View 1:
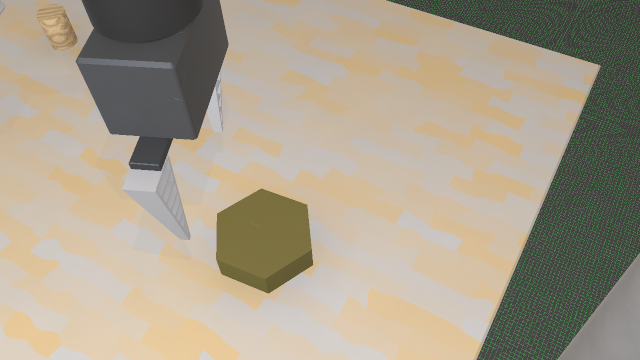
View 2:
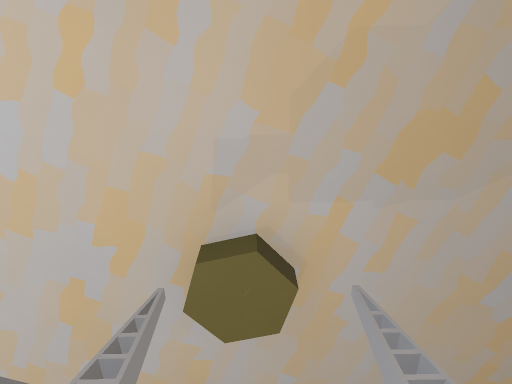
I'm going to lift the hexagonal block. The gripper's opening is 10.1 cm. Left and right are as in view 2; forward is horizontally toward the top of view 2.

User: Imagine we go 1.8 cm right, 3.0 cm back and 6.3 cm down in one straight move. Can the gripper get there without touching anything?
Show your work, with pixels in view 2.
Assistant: Path of the gripper's tip: (258, 291) to (280, 268)
Height above the table: 6.9 cm to 0.6 cm
After 5.1 cm, a finger hits the hexagonal block at (203, 279).
Answer: No.
